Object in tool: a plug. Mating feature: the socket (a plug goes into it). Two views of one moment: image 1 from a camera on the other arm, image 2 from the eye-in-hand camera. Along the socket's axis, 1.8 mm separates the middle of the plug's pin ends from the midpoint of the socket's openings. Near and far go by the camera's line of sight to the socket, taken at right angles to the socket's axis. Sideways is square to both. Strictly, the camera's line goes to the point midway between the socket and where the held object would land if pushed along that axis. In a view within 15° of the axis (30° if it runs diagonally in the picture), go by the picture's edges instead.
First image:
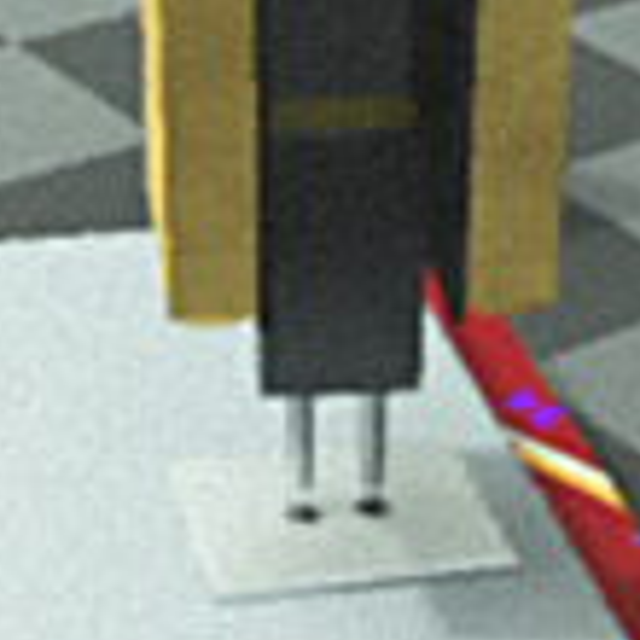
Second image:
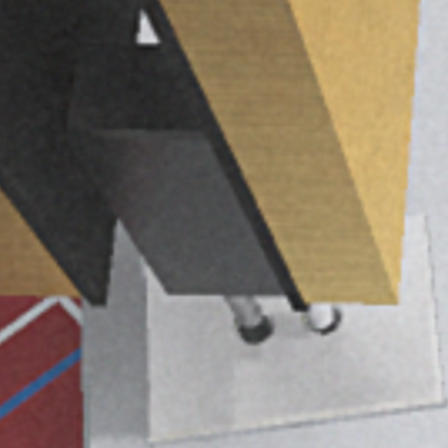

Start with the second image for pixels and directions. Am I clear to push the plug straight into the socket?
Not yet. Tilt the plug's upper end 5° away from the camera, pivoting on its tip. Roll it 9° counterclockwise, as seen from its upper end. Shift the plug 0.6 mm away from the camera. Then guide it straight in.
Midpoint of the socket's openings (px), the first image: (338, 508)
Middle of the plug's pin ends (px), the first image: (335, 483)
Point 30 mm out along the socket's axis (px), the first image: (368, 122)
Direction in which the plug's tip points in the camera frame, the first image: [0.00, 0.85, 0.52]
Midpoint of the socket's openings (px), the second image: (288, 321)
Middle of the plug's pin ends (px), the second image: (284, 315)
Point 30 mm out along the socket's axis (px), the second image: (142, 40)
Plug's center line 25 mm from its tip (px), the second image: (181, 115)
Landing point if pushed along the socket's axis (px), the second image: (291, 328)
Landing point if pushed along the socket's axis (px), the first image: (333, 504)

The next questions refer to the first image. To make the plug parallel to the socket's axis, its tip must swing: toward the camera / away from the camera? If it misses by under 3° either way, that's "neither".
Away

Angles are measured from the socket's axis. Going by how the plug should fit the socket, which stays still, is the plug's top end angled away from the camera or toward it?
The top end is angled 4 degrees away from the camera.
